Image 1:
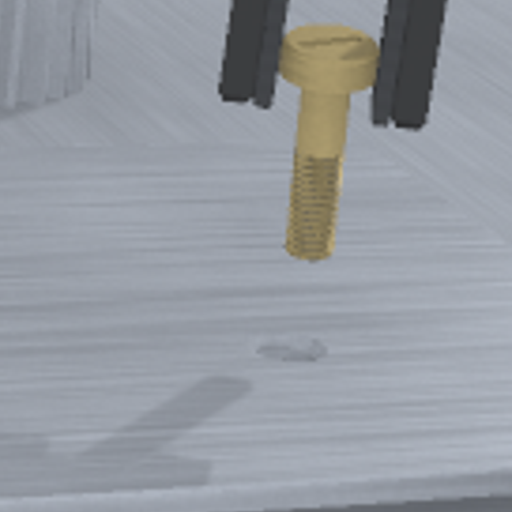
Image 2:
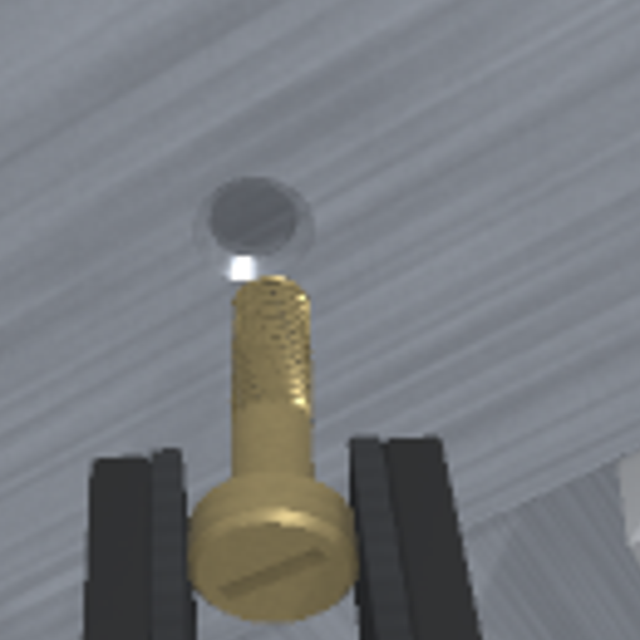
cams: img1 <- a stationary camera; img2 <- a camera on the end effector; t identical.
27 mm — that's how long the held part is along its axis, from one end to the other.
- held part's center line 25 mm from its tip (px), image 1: (329, 58)
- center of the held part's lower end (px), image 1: (309, 250)
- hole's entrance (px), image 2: (253, 230)
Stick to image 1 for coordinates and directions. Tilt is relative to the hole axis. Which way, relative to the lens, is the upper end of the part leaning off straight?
Toward the lens
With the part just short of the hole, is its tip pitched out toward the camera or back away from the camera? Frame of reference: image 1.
Back away from the camera
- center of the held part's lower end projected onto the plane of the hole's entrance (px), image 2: (266, 219)
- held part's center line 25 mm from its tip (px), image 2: (272, 550)
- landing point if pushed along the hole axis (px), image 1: (295, 344)
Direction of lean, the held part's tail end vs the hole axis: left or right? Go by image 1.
left
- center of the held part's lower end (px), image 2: (271, 303)
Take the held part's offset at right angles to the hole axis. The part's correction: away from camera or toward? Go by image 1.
Toward the camera.
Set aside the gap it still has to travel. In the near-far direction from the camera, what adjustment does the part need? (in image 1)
Move it nearer the camera.
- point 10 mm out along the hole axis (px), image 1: (297, 268)
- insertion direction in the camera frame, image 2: [0.04, -0.59, 0.81]
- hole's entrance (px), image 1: (286, 346)
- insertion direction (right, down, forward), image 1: [-0.10, 0.94, 0.32]
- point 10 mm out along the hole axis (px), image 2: (257, 299)
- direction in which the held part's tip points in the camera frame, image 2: [0.06, -0.69, 0.72]
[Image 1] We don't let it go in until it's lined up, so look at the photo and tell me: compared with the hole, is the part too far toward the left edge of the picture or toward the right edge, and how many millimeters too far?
Toward the right edge, 1 mm
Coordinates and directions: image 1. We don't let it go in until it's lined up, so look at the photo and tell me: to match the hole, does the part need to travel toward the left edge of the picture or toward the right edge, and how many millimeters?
Toward the left edge, 1 mm
